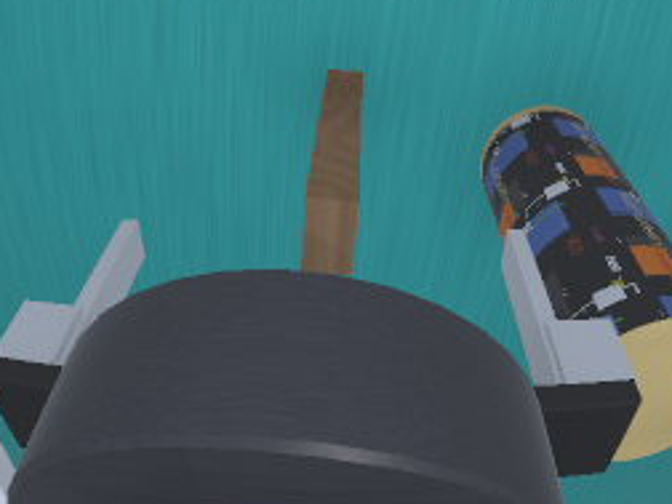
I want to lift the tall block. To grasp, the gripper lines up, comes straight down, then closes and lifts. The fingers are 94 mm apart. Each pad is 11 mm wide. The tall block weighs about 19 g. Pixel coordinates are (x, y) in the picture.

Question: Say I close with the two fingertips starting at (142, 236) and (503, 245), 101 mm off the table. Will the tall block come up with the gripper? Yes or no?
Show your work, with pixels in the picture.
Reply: Way in: clear.
Between the pads: nothing. They close 5 mm short of it.
Answer: No
